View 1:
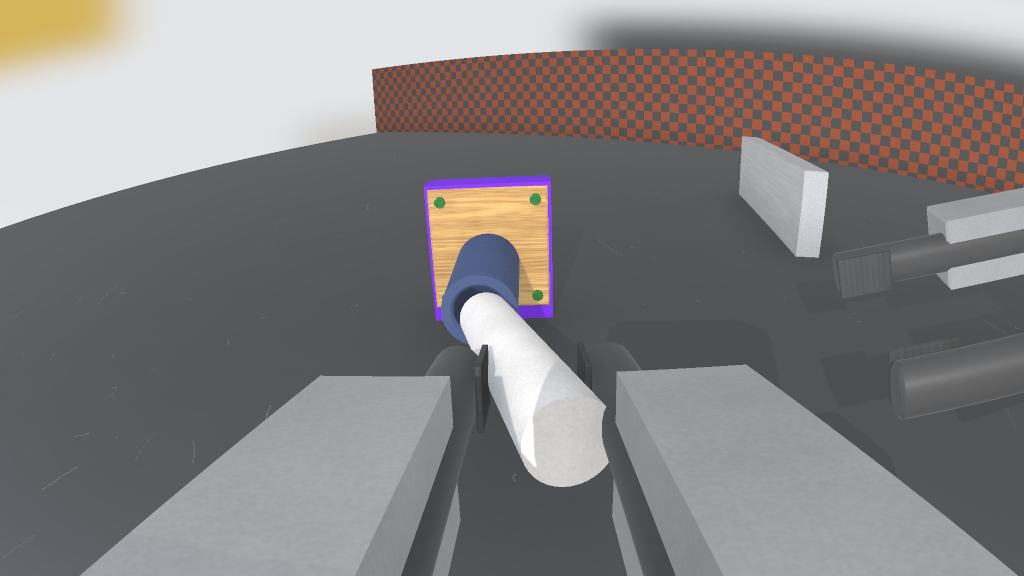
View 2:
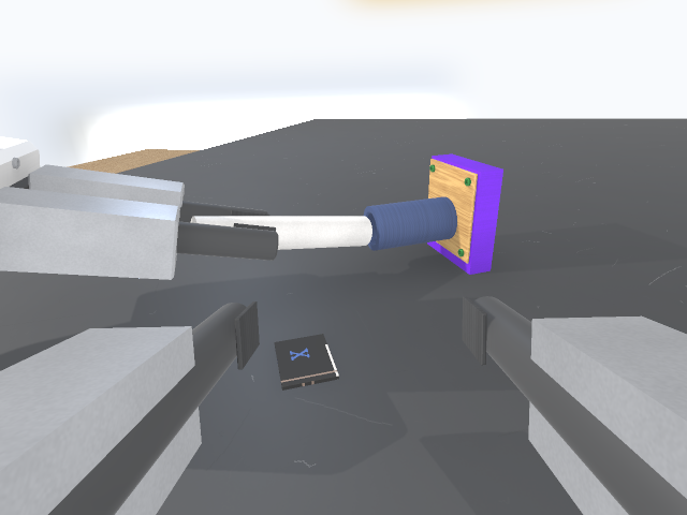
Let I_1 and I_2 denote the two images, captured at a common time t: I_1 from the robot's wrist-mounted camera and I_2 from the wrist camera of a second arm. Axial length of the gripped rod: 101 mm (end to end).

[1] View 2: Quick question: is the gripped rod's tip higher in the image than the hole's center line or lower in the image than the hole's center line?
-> Lower

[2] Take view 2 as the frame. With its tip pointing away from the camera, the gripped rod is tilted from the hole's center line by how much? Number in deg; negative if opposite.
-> 16

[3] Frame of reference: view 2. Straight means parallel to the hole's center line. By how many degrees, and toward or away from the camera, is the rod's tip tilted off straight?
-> 16 degrees, away from the camera.

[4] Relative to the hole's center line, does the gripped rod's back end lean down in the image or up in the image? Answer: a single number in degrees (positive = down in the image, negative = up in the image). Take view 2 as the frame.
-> -6

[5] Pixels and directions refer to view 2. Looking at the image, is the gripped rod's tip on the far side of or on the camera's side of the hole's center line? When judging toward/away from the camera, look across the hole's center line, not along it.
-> Camera's side

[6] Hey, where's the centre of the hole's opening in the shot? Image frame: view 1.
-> (479, 312)

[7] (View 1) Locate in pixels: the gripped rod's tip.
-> (485, 318)

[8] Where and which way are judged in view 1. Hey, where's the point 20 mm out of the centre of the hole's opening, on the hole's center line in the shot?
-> (474, 337)

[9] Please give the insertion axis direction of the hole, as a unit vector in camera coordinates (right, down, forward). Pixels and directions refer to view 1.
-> [0.02, -0.37, 0.93]

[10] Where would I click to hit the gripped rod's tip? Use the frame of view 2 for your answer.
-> (363, 231)

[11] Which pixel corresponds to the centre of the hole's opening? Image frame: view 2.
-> (370, 228)

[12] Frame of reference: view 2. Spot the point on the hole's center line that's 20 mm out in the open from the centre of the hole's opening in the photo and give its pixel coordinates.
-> (340, 232)

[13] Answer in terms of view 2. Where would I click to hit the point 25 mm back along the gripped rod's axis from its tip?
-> (328, 231)

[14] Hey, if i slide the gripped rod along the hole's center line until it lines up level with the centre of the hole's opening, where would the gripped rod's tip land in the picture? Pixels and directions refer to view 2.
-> (372, 229)

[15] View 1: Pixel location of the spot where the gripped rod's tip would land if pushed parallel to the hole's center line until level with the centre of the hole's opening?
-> (486, 311)
